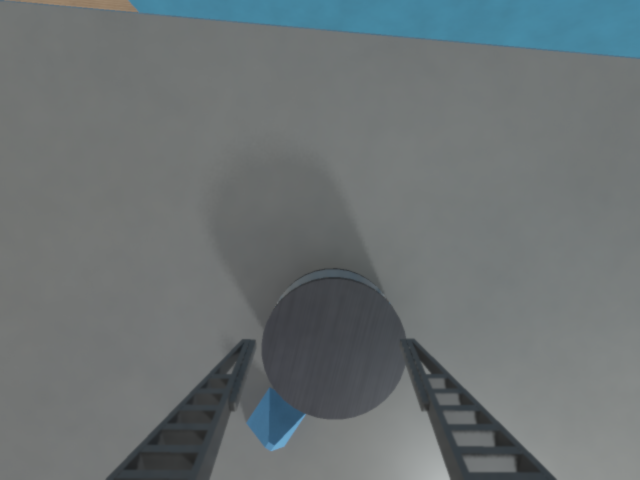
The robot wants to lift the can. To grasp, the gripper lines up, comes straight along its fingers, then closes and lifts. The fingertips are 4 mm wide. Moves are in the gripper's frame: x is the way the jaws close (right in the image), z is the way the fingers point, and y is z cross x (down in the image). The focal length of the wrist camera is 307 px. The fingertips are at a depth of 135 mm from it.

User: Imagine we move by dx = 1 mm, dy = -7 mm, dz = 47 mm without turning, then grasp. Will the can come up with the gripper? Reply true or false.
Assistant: false

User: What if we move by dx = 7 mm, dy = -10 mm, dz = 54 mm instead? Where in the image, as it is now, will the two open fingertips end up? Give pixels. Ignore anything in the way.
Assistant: (286, 270) and (392, 269)

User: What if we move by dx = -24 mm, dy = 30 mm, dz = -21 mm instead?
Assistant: (193, 438) and (346, 438)
